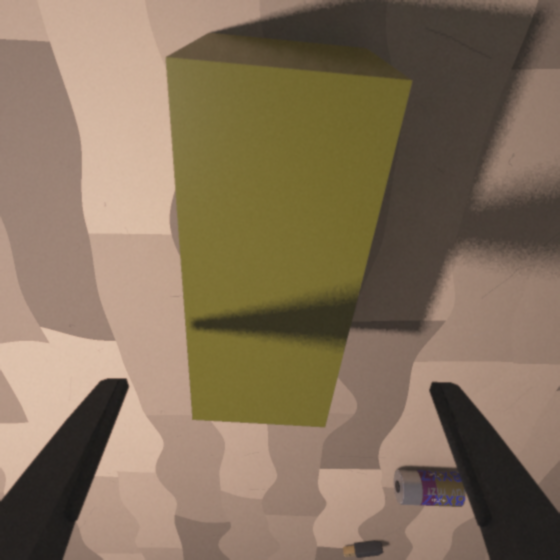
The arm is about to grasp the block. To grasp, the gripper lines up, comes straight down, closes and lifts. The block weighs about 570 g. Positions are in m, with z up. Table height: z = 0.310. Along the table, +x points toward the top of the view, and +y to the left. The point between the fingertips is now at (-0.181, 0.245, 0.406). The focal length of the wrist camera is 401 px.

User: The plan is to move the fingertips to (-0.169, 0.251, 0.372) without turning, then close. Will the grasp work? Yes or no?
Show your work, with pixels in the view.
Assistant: Open fingertips: (133, 288) and (393, 291)
Their height above the table: 0.062 m
Way in: clear.
The fingers overlap it by 0.008 m from their tips.
Width at the pads: 0.061 m
Once gripped, the pads press on it about 5° from head-on.
Weight: about 570 g
Center of mass: (272, 248), 0.001 m horizontally from the middle of where it's gripped
The pads can hold that.
Answer: Yes

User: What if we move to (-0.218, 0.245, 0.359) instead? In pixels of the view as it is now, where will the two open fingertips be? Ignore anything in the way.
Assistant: (177, 353) and (383, 356)

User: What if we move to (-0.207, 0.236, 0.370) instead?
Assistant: (188, 355) and (412, 358)

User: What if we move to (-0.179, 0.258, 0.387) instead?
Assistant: (105, 334) and (376, 338)

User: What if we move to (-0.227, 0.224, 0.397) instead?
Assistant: (209, 438) and (448, 441)

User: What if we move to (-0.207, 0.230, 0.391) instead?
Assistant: (193, 394) and (441, 397)

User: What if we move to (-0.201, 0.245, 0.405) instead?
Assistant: (142, 414) and (416, 418)

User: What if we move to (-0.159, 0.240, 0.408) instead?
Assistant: (126, 333) and (465, 337)
